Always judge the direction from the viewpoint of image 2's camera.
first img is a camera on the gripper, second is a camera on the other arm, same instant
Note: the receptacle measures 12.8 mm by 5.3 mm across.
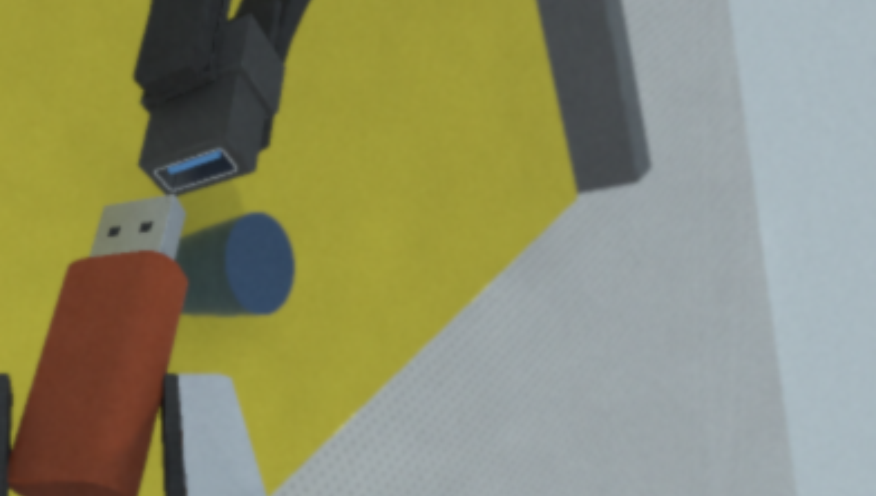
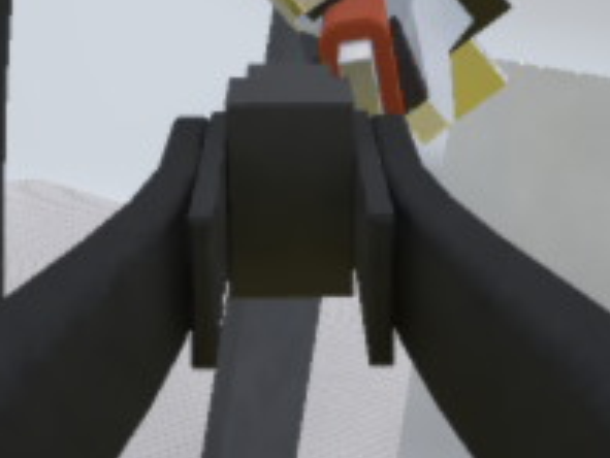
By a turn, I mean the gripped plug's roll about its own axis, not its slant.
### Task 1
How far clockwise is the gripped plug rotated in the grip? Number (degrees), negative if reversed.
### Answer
29.1

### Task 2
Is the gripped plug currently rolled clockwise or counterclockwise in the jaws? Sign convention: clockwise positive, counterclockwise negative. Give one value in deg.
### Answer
29.1
